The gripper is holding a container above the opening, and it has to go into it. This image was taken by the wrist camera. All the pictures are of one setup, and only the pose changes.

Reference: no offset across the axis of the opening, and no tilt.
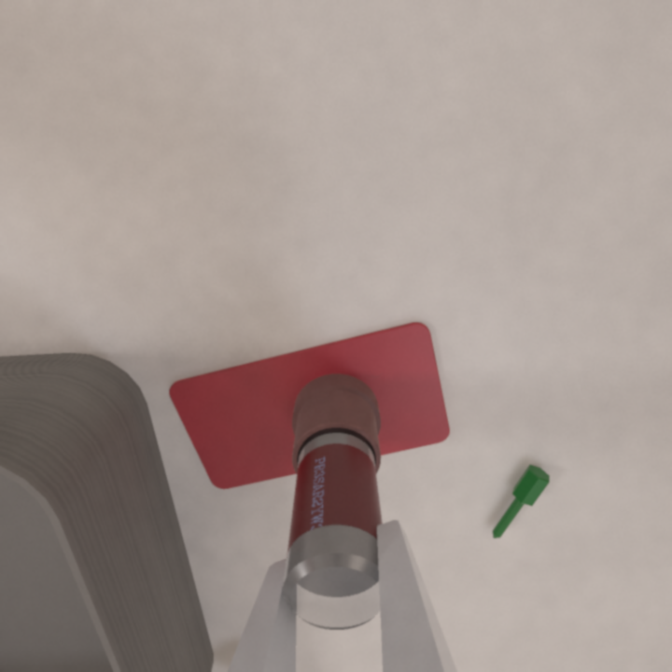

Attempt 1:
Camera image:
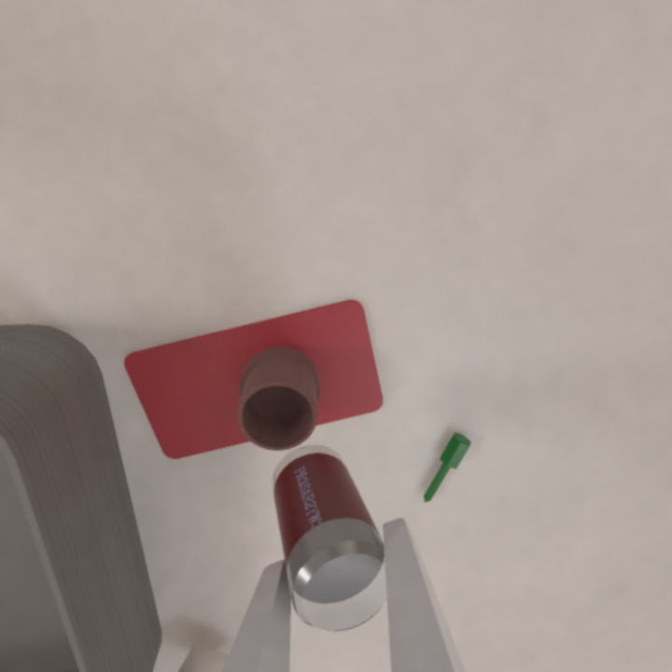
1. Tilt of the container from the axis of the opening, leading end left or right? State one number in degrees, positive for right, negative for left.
-9
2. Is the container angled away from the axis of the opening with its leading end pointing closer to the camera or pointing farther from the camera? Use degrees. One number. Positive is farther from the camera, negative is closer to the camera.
6
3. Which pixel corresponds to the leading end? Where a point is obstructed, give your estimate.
[308, 475]
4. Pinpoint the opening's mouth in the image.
[277, 417]
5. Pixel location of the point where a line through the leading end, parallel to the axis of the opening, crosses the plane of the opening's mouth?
[307, 438]

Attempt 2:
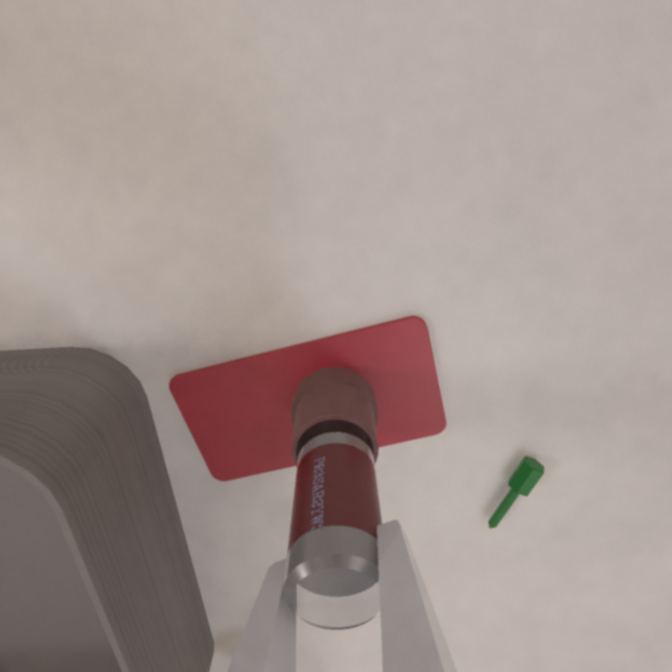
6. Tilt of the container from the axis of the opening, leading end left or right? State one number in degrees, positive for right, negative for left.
0
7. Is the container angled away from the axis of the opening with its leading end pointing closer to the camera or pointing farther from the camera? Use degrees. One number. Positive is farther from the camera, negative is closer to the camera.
0
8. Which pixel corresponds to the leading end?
[335, 459]
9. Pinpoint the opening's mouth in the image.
[334, 452]
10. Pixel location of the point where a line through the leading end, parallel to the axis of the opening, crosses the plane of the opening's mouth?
[335, 453]

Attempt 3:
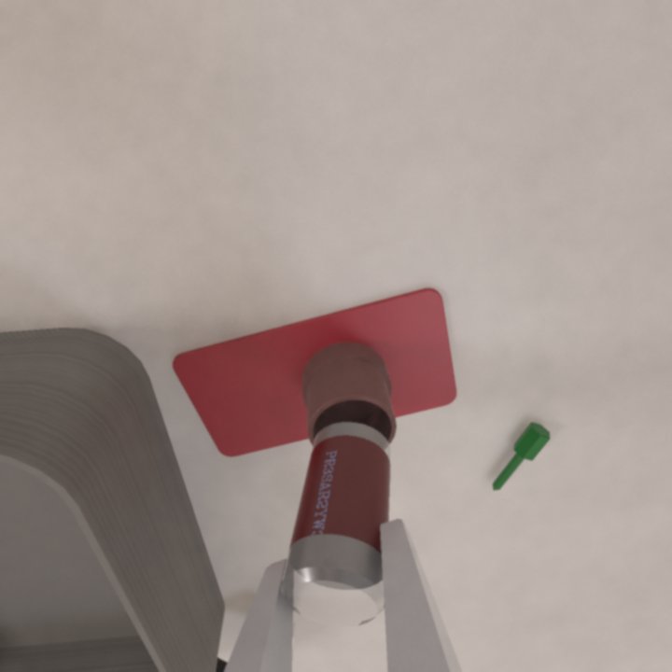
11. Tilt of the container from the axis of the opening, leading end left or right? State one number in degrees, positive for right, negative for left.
11
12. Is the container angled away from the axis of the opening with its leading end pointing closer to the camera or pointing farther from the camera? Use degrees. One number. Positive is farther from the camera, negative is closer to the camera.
-2
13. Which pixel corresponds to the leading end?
[352, 446]
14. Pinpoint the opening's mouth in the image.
[352, 431]
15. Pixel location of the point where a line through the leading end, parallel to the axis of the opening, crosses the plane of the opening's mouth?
[351, 435]

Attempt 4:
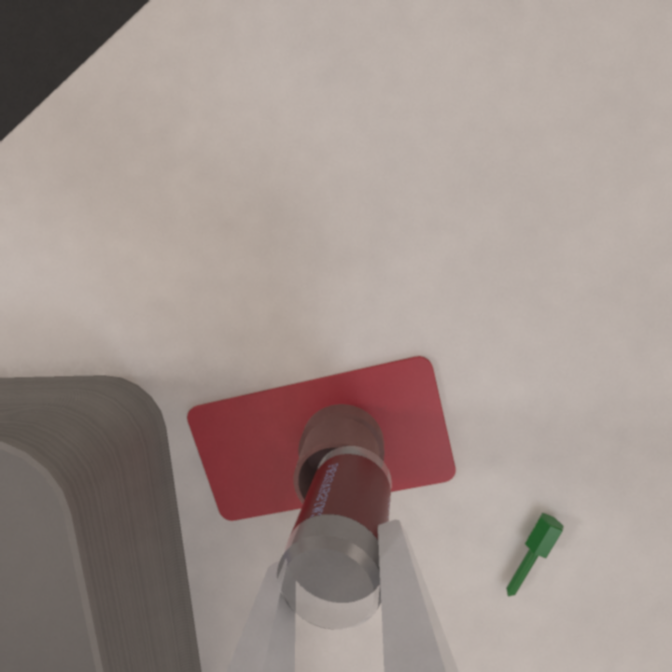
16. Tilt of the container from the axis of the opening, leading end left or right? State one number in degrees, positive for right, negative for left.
5
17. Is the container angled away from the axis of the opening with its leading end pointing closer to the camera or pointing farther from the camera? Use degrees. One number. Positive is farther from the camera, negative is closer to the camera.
0
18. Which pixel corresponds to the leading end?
[354, 478]
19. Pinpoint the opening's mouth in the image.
[336, 483]
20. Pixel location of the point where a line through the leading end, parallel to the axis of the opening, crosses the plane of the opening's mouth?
[354, 476]

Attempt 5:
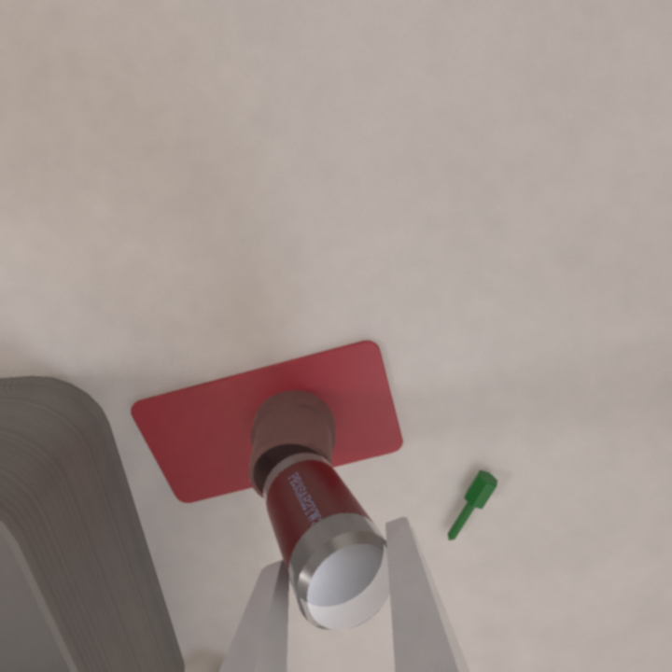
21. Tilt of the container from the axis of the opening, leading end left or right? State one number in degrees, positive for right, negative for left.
-15
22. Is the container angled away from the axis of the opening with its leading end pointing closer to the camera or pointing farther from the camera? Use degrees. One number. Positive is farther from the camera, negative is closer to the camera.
15
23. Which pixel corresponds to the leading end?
[299, 486]
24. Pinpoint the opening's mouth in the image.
[290, 474]
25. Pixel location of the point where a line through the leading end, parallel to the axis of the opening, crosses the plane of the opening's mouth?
[300, 471]
